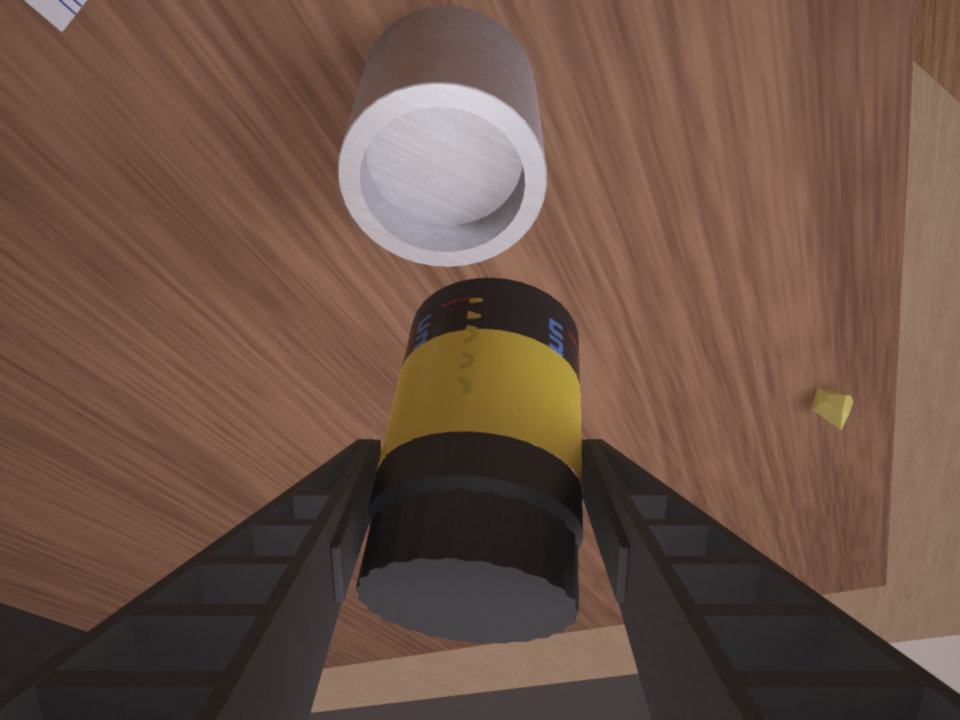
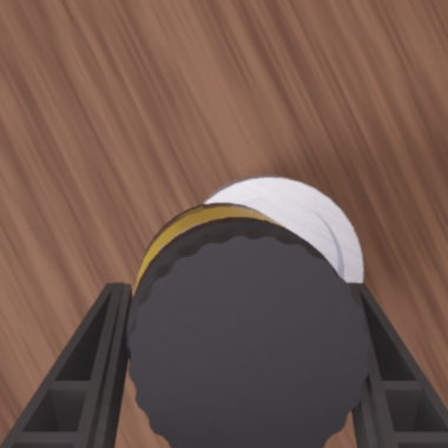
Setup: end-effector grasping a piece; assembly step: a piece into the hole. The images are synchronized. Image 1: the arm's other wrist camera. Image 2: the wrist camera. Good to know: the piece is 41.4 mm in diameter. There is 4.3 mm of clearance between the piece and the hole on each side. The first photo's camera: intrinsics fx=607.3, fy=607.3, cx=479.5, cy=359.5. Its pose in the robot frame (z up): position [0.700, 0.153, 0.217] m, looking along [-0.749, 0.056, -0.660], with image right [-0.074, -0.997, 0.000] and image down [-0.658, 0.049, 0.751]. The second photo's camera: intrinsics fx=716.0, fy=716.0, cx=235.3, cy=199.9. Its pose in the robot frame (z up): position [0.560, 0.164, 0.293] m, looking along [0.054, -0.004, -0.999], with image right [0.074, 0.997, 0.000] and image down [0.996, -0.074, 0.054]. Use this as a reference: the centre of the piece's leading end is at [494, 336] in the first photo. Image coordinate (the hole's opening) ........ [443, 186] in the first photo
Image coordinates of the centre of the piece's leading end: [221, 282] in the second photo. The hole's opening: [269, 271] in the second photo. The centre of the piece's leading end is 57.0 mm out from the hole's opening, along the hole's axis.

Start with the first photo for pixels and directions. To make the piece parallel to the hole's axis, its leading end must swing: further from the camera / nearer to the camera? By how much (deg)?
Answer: 0°
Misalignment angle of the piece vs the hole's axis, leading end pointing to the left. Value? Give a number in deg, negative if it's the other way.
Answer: -5
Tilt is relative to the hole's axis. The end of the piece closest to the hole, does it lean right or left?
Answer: It leans right.
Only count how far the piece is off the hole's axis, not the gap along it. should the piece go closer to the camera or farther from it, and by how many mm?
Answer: closer to the camera, 5 mm
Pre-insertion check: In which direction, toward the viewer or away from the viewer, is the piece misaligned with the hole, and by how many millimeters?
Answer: Away from the viewer, 5 mm
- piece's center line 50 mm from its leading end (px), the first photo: [475, 519]
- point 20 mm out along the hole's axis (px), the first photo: [440, 226]
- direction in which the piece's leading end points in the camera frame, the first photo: [0.09, -0.74, 0.67]
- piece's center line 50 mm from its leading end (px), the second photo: [240, 331]
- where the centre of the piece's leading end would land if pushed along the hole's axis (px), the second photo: [224, 253]
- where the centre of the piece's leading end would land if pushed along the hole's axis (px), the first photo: [491, 203]
